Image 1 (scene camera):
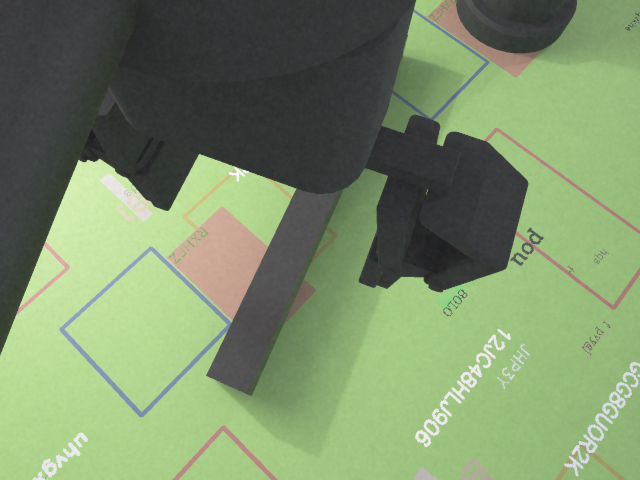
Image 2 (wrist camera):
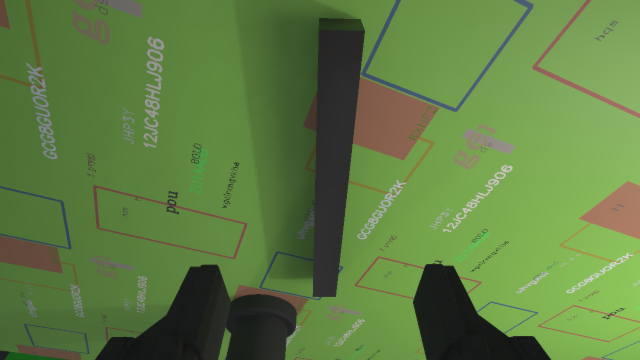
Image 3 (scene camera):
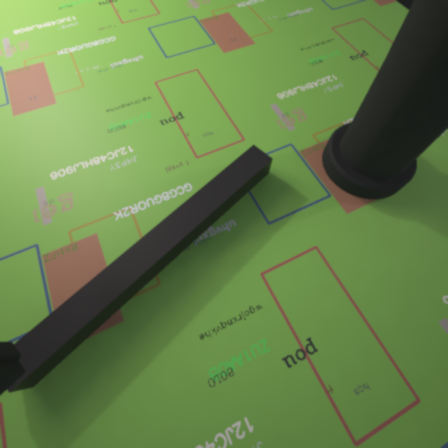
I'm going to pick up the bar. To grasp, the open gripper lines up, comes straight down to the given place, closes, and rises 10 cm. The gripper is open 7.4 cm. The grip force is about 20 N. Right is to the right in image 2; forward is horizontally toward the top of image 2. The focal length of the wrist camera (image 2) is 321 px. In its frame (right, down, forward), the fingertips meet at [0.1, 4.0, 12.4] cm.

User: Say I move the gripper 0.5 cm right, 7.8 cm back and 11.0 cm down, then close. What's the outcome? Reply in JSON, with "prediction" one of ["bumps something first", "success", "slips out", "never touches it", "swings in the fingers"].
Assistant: {"prediction": "never touches it"}

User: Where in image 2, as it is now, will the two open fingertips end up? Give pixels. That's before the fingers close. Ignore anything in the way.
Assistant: [280, 217] and [373, 217]

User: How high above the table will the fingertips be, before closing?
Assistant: 3.2 cm
